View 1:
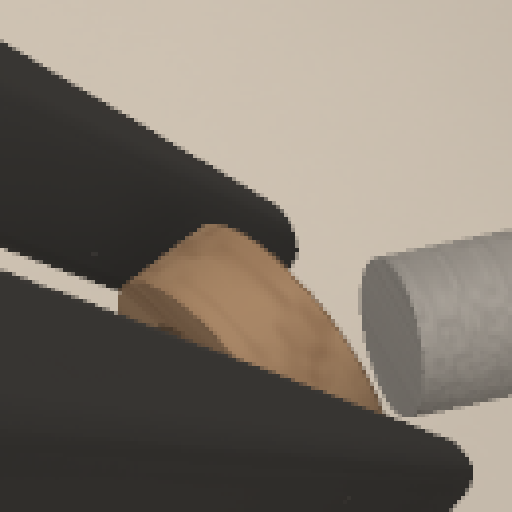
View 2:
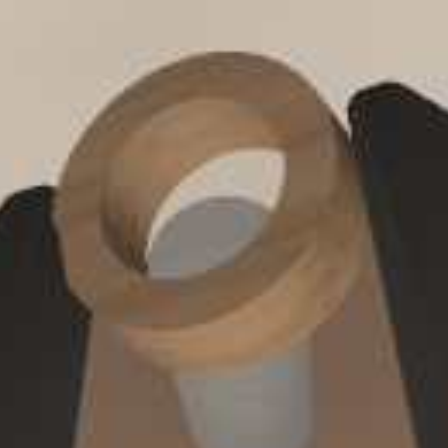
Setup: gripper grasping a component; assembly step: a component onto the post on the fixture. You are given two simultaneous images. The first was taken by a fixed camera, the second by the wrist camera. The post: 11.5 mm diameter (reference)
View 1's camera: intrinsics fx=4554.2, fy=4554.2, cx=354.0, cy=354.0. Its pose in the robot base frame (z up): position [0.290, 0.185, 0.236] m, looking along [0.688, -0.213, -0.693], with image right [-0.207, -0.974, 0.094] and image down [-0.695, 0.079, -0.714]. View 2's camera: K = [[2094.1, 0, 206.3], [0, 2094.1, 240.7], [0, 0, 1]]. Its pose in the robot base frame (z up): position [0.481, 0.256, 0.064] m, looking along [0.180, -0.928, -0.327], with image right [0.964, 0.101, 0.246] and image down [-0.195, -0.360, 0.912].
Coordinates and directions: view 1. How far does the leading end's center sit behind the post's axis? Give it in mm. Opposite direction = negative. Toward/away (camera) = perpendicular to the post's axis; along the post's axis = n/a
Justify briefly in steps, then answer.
View 1: leading end at (293, 346), post at (392, 337)
View 2: leading end at (234, 235), post at (225, 270)
Let g be the gap along the axis, d the offset away from view 1's camera, and s the offset downward in view 1
s ≈ -0.8 mm
In view 1 it looks 6.8 mm out along the axis: 0.94 g + 0.34 d = 6.8
In view 2 it looks 2.3 mm out along the axis: 0.31 g + 0.75 d + 0.59 s = 2.3
Solving: g = 6.9 mm, d = 0.8 mm
=> 0.8
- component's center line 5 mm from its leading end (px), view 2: (204, 201)
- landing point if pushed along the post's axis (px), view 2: (239, 266)
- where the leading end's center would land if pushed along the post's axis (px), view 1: (386, 327)
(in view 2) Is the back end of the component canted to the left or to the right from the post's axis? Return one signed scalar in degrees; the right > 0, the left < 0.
-20
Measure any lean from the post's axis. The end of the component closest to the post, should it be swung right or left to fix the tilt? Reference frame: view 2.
It should be swung left.
